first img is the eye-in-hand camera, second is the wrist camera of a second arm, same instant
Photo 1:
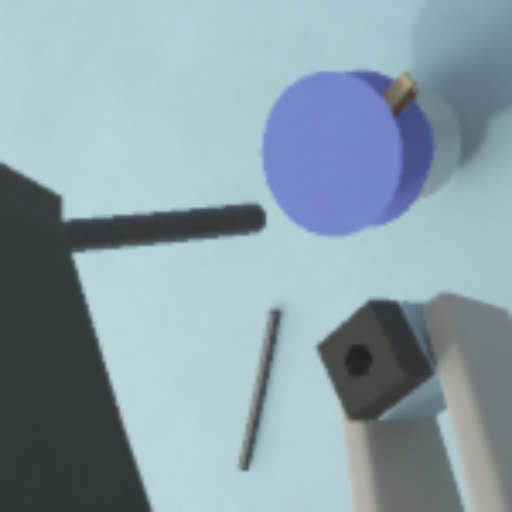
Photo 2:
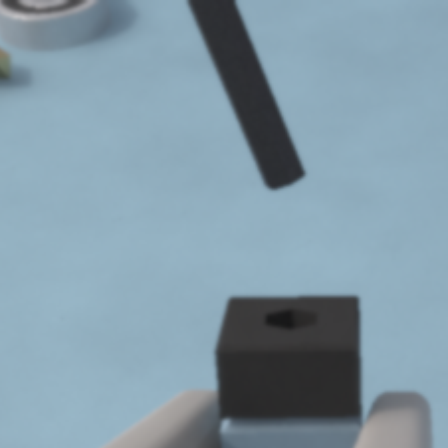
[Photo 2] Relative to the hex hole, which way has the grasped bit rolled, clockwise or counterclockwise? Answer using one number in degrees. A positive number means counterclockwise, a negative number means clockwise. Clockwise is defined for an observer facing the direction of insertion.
17.6
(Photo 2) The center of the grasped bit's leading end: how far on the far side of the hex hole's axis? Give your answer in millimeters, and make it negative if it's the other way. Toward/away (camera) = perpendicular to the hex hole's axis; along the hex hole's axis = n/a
27
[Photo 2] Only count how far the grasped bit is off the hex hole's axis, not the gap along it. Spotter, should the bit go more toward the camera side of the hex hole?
Yes
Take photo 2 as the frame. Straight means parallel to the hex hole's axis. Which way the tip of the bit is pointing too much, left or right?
It points too much to the right.
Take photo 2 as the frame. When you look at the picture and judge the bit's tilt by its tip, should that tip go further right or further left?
The tip should go further left.
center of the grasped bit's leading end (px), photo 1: (260, 217)
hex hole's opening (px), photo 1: (358, 360)
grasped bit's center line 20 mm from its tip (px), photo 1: (140, 230)
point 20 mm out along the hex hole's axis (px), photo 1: (259, 356)
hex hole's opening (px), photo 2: (290, 319)
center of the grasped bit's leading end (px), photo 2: (286, 182)
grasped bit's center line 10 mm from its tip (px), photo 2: (248, 91)
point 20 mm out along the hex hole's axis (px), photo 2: (280, 90)
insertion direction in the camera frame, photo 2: [-0.02, 0.89, 0.46]
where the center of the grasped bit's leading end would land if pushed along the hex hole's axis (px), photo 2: (288, 231)
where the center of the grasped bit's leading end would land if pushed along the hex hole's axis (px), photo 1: (284, 221)
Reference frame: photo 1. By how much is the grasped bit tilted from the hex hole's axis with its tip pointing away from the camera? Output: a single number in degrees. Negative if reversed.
-15.2
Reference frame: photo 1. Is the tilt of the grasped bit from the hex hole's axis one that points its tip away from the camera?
no
